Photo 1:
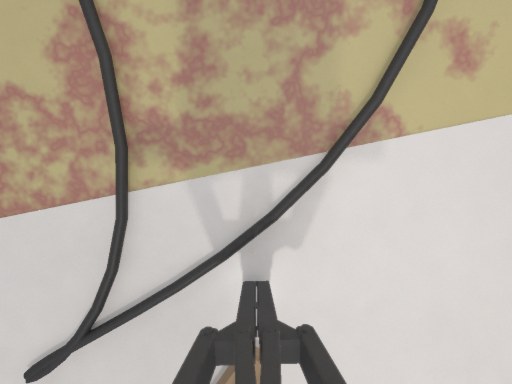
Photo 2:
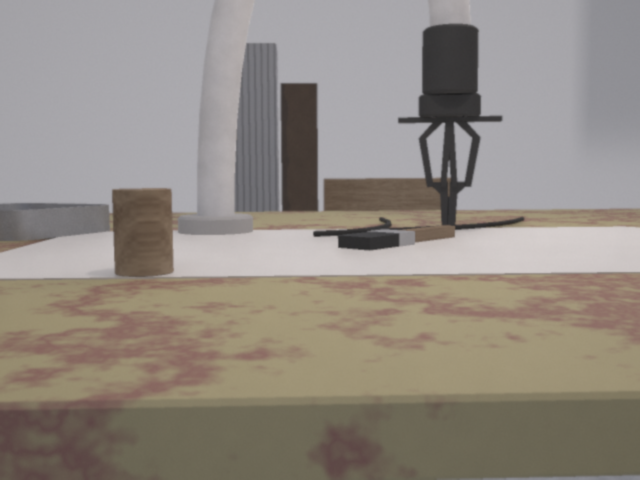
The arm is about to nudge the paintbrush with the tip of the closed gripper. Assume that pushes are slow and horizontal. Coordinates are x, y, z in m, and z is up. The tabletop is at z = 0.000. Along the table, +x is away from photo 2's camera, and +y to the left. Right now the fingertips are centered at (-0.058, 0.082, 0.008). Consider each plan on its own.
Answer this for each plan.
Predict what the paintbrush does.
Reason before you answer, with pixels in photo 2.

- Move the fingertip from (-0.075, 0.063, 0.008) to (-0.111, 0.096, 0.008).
Center of mass: (398, 237)
Path: (467, 227) to (444, 230)
The line of the push goes through the center of mass.
That leaves almost no lever to turn it.
Answer: It slides along with almost no turn.

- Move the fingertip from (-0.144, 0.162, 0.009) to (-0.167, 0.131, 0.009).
Center of mass: (398, 237)
Path: (385, 232) to (418, 233)
Looking along the push, its line passes 0.017 m left of the center of mass.
Pushing on the left turns it clockwise.
Answer: It slides, and turns clockwise by about 25° (seen from above).

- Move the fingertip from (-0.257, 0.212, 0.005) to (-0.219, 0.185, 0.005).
Center of mass: (398, 237)
Path: (340, 248) to (368, 243)
The line of the push goes through the center of mass.
That leaves almost no lever to turn it.
Answer: It slides along with almost no turn.

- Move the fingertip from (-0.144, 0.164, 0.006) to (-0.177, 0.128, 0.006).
Center of mass: (398, 237)
Path: (383, 234) to (423, 237)
Looking along the push, its line passes 0.013 m left of the center of mass.
Pushing on the left turns it clockwise.
Answer: It slides, and turns clockwise by about 25° (seen from above).

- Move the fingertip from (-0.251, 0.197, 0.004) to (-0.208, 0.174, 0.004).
Center of mass: (398, 237)
Path: (356, 247) to (378, 243)
Looking along the push, its line passes 0.003 m left of the center of mass.
That leaves almost no lever to turn it.
Answer: It slides along with almost no turn.
